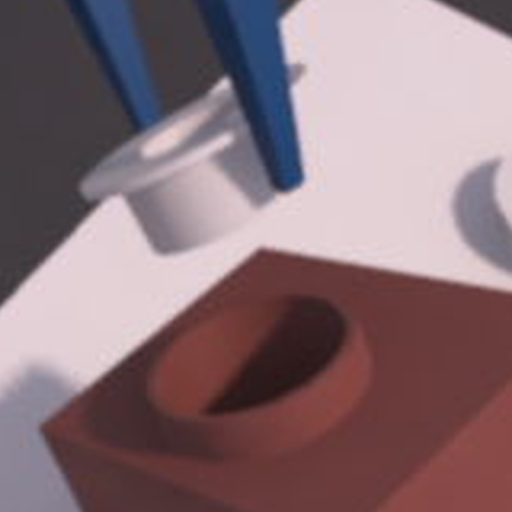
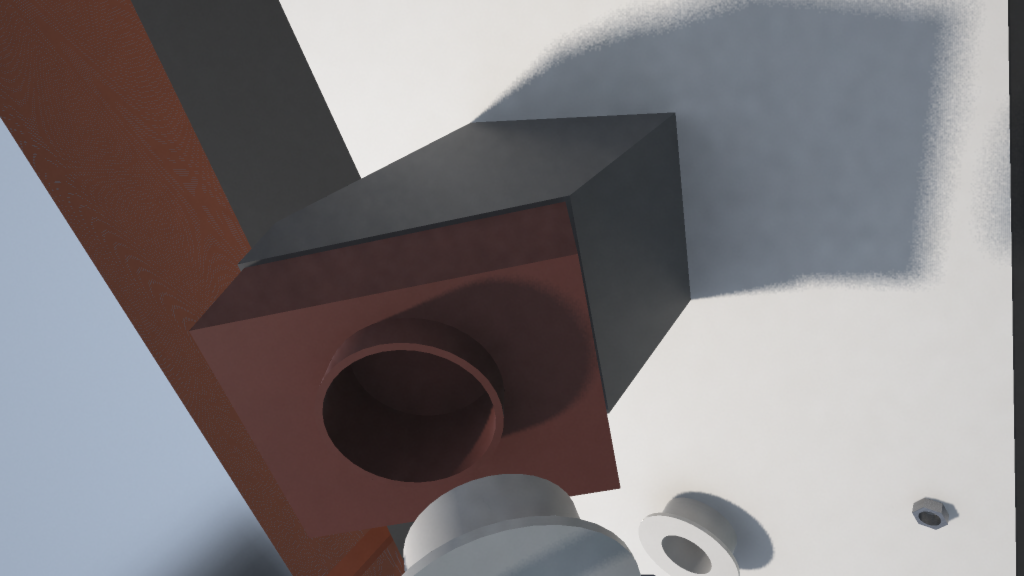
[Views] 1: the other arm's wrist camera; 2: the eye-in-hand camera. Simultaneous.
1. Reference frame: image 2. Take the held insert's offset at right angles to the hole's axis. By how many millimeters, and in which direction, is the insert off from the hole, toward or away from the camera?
13.9 mm away from the camera
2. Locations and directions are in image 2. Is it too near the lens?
No
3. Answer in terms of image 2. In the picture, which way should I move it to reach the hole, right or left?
left
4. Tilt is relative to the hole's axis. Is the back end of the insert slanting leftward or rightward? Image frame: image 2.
It slants rightward.
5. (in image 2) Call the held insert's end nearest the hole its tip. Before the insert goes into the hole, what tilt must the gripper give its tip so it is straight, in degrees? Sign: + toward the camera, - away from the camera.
+3°
